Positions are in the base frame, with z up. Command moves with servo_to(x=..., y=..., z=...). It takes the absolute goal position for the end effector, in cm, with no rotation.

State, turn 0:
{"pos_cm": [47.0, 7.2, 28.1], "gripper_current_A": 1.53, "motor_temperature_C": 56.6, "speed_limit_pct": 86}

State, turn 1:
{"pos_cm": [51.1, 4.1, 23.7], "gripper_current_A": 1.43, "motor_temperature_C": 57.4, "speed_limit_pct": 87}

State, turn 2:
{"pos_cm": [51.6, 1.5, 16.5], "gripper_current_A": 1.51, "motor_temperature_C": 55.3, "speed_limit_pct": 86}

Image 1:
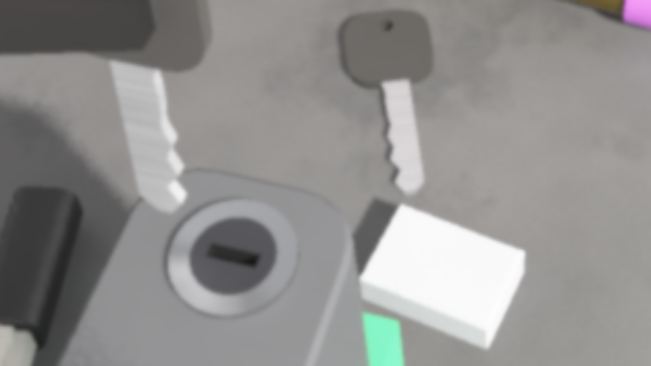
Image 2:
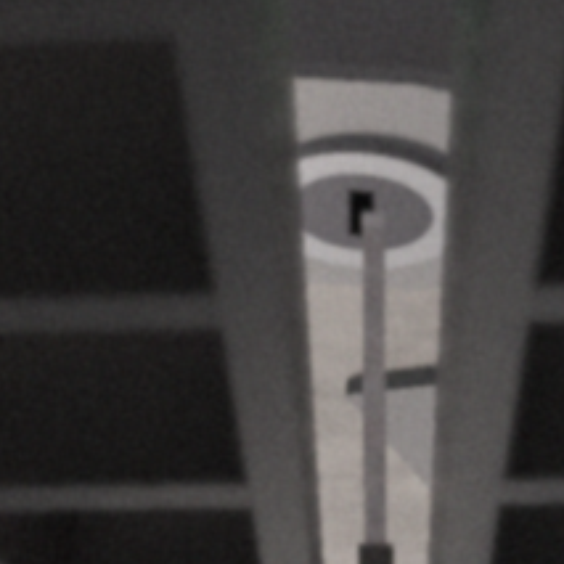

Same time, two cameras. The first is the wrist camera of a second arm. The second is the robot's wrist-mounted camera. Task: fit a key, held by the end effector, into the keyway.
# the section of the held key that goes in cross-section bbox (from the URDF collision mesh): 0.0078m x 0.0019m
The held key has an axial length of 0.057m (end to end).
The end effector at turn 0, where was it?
[47.0, 7.2, 28.1]
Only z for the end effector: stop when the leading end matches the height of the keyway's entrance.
servo_to(x=51.6, y=1.5, z=15.8)
